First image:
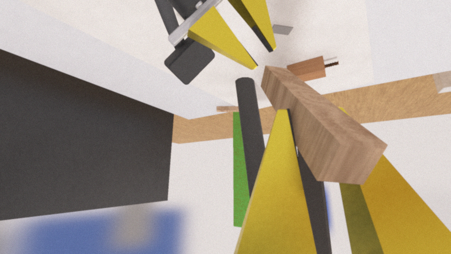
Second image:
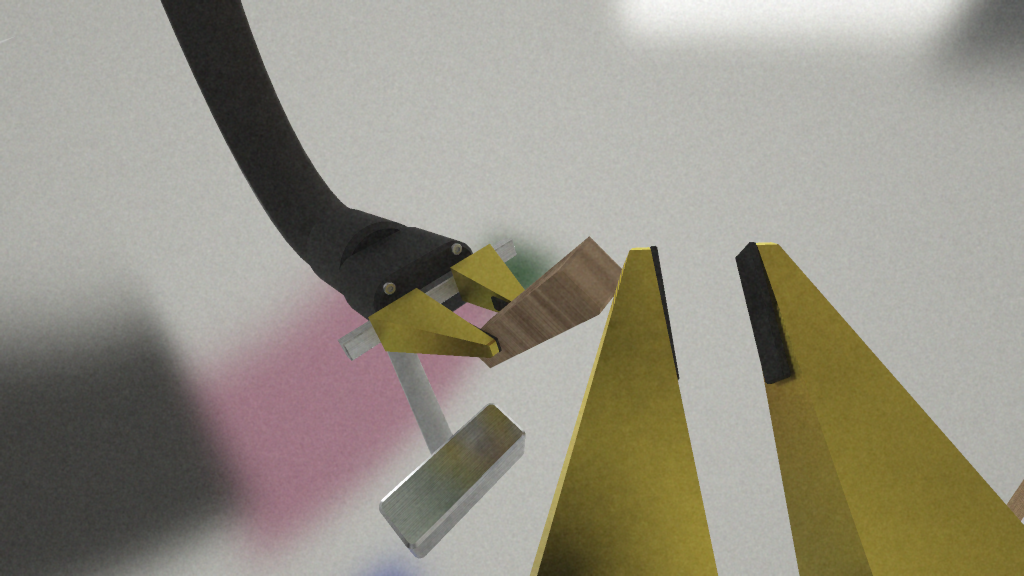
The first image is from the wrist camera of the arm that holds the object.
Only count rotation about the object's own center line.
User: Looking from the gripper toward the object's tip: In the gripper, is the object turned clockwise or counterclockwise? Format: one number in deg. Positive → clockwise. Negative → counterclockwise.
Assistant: 11
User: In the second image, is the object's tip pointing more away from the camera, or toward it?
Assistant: Toward
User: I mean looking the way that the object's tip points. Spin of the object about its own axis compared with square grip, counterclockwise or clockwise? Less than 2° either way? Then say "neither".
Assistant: Clockwise
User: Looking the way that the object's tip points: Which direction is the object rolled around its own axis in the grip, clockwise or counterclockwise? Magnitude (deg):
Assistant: 11° clockwise
